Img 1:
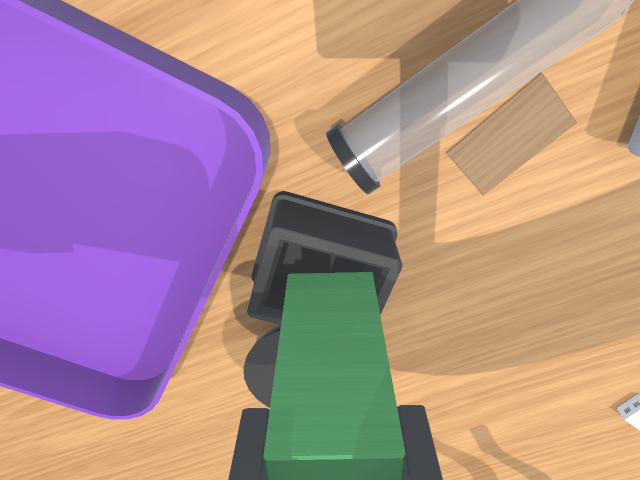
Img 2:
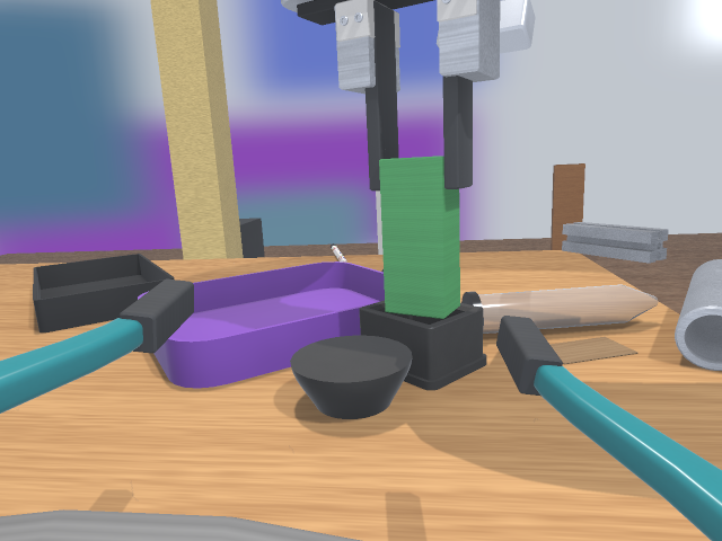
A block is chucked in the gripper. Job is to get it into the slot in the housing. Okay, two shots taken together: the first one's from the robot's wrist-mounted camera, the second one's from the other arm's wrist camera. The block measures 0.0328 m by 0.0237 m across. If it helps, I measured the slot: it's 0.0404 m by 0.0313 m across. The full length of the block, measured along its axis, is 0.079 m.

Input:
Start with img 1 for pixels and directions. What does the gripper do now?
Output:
Roll the block 19° clockwise, as seen from its back end. Move the block 3 mm left and 3 mm closer to the camera. Then guide it straight in.
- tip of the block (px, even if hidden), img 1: [330, 296]
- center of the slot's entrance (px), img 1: [322, 290]
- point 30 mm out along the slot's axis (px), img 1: [322, 341]
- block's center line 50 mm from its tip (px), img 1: [333, 395]
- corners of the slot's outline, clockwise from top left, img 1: [283, 244], [383, 271], [357, 331], [264, 308]
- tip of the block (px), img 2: [423, 309]
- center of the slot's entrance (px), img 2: [419, 308]
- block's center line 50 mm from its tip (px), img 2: [420, 215]
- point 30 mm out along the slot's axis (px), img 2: [418, 253]
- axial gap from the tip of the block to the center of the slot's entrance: 0 mm
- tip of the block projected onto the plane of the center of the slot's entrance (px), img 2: [423, 310]
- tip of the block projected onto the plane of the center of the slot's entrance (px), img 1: [330, 296]
